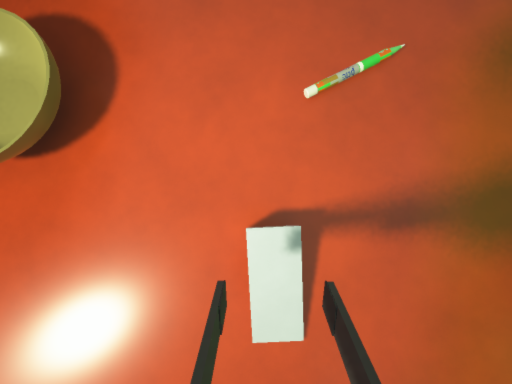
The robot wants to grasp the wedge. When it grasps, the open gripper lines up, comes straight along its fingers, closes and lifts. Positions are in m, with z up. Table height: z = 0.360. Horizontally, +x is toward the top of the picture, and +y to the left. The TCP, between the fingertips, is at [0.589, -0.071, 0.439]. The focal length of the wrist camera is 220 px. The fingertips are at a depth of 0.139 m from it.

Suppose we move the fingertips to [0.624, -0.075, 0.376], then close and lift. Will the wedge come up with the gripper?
Yes

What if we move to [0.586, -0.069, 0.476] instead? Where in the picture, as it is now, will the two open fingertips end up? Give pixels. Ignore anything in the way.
[209, 324] and [342, 325]

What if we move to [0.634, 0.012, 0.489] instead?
[24, 220] and [162, 221]

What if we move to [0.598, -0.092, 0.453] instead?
[260, 284] and [367, 285]

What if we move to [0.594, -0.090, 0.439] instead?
[257, 284] and [354, 285]

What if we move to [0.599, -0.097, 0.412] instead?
[266, 267] and [348, 268]

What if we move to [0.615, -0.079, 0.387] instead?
[244, 242] and [314, 242]

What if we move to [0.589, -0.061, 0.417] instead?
[217, 283] and [301, 284]
